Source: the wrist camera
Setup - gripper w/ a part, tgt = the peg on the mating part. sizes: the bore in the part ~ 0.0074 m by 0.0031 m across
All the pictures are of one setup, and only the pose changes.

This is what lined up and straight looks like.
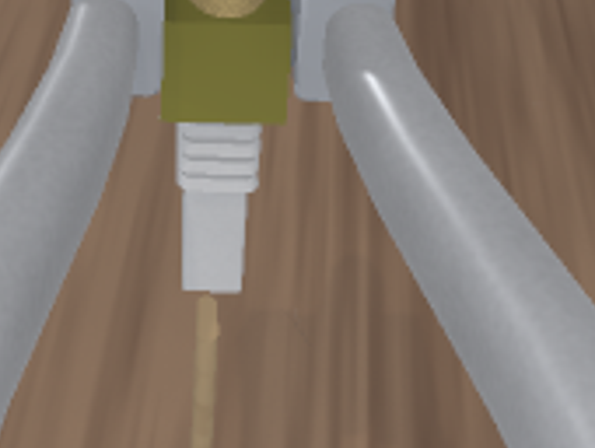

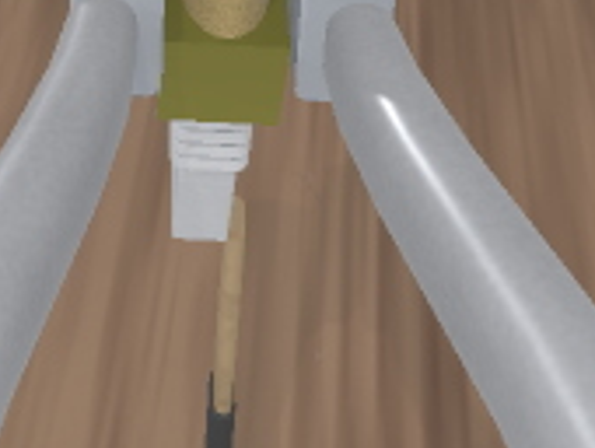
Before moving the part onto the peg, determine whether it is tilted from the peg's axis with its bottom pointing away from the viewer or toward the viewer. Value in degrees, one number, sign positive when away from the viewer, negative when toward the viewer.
5
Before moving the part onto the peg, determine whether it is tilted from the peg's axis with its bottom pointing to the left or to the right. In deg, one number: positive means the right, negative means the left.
-2
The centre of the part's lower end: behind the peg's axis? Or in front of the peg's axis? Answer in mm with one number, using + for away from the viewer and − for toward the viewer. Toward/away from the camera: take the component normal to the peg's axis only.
-1.2

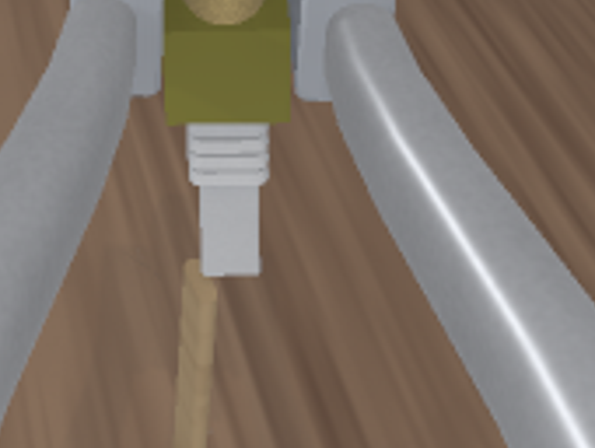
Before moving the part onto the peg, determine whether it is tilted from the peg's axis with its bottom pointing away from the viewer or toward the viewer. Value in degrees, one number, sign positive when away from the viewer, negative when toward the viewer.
3
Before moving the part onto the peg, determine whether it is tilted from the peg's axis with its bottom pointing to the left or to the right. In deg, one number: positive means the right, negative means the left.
4
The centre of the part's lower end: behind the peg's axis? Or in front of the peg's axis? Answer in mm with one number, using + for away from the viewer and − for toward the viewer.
3.3

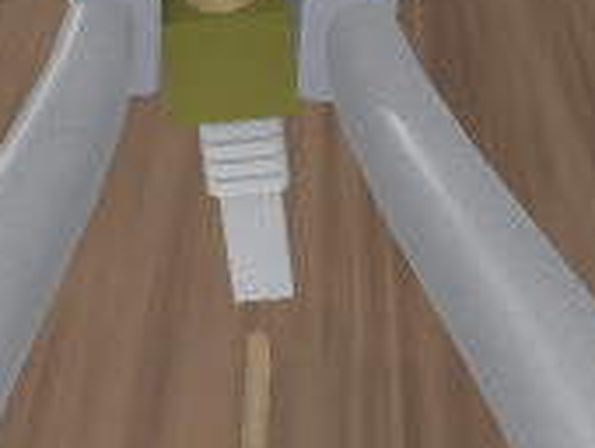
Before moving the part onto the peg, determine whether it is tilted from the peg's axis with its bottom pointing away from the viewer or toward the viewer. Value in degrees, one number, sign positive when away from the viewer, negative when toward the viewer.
2
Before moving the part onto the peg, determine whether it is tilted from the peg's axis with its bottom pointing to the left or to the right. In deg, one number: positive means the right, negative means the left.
9
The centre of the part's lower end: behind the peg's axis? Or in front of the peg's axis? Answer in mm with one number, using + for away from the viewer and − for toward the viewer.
3.7
